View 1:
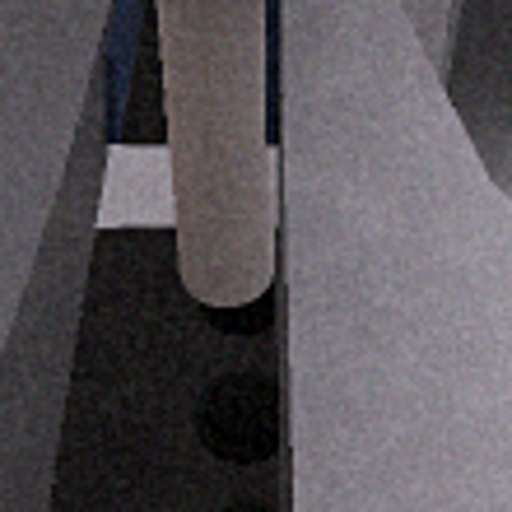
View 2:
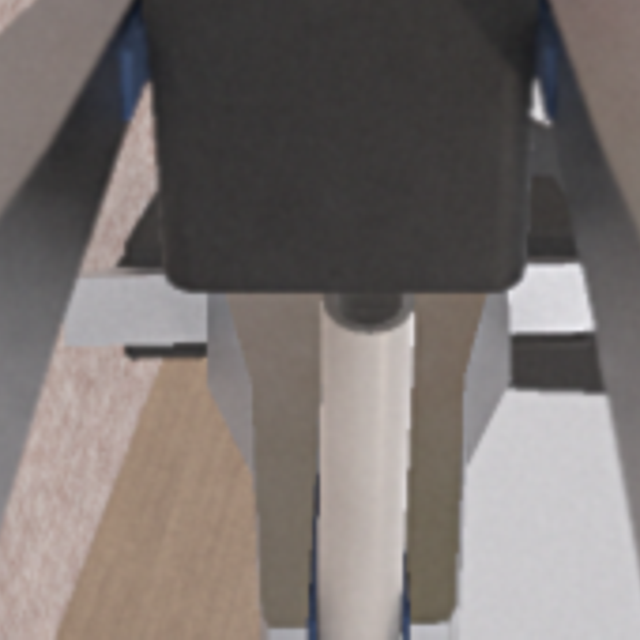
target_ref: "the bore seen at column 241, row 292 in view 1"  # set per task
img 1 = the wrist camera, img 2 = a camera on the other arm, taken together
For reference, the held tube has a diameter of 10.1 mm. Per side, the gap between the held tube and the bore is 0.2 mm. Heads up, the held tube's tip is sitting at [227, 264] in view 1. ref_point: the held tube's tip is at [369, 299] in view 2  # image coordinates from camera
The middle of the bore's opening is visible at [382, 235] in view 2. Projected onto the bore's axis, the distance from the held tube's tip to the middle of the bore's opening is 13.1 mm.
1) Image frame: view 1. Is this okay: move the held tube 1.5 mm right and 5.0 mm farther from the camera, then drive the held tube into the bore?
Yes. It's already straight, so go ahead.
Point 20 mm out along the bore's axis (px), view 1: [242, 184]
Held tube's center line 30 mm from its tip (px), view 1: [216, 75]
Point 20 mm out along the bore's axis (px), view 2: [383, 384]
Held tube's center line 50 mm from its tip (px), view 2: [358, 628]
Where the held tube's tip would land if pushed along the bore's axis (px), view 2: [368, 202]
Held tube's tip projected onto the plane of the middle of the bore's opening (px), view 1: [227, 332]
